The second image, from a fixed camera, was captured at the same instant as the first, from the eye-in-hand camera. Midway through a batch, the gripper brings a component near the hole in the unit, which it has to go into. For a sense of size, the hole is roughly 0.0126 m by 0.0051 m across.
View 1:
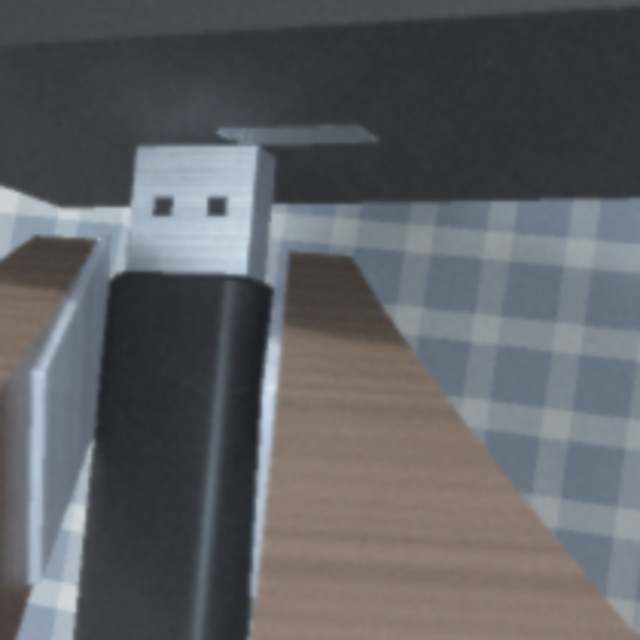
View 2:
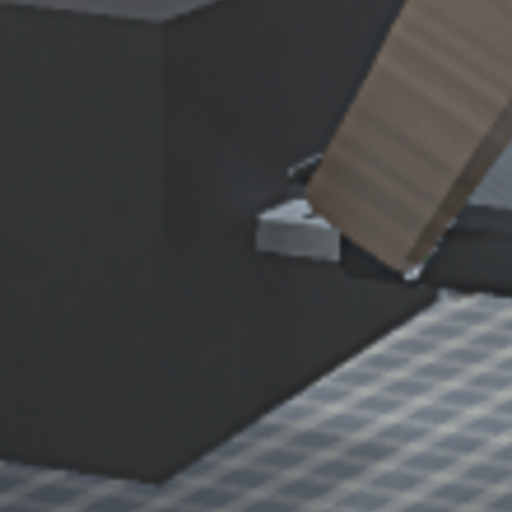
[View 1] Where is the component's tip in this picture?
(206, 150)
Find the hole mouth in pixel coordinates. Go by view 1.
(298, 135)
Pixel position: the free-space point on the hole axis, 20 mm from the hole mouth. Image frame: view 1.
(281, 366)
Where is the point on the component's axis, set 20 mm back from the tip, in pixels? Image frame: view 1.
(186, 370)
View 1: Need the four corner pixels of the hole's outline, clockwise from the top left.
(219, 130), (354, 125), (376, 140), (245, 144)
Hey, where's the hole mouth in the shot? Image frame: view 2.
(309, 181)
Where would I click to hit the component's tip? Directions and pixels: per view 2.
(276, 224)
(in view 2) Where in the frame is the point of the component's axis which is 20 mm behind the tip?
(420, 242)
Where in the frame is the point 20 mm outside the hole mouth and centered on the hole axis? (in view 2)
(451, 200)
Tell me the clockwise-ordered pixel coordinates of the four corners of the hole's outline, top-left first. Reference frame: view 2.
(289, 173), (330, 151), (329, 188), (288, 211)
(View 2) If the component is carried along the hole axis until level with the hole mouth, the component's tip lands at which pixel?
(274, 224)
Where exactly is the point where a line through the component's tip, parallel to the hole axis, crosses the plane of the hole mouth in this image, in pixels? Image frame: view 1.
(206, 147)
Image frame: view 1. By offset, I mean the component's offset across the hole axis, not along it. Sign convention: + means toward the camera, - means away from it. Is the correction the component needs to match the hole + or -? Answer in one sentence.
The correction is +.
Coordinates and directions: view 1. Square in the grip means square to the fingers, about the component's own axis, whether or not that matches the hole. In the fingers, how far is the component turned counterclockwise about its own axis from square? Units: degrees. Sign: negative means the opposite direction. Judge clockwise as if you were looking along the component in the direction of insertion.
22
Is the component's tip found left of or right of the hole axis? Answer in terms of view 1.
left
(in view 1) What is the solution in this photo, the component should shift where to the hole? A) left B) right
B
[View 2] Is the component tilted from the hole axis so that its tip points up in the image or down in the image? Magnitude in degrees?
down, 1°
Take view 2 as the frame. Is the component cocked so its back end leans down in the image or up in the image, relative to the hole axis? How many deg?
up, 1°
